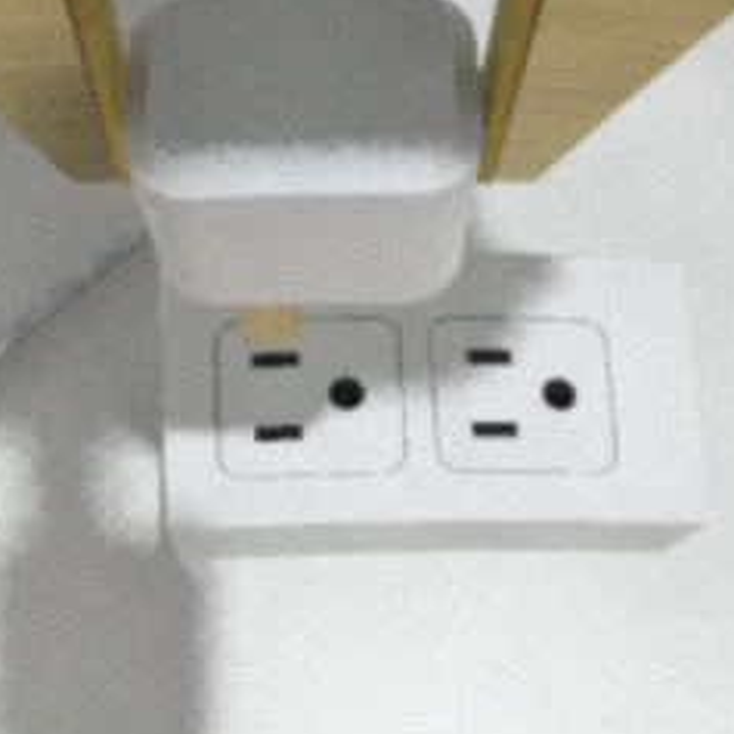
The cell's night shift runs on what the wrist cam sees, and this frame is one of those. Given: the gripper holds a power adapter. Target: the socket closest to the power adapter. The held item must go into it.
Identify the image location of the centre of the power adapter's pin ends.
[317, 289]
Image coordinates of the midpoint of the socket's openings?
[309, 395]
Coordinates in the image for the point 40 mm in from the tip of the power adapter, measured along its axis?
[302, 94]
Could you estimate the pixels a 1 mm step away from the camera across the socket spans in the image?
5.8
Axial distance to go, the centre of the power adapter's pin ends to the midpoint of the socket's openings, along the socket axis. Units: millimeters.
50.0 mm
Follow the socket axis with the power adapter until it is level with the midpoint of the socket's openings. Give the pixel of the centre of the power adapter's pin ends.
[312, 418]
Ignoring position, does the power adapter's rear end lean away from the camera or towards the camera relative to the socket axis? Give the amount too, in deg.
Away, 1°
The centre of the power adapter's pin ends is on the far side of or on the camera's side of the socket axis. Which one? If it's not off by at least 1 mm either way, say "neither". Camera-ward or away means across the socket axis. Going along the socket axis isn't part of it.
Camera's side
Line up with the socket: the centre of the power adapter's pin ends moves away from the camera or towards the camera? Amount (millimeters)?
Away, 4.0 mm
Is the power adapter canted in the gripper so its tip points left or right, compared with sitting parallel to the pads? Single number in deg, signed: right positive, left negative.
2
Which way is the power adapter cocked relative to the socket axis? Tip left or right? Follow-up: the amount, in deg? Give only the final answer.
Right, 3°
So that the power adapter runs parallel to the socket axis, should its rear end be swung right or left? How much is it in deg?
Right, 3°
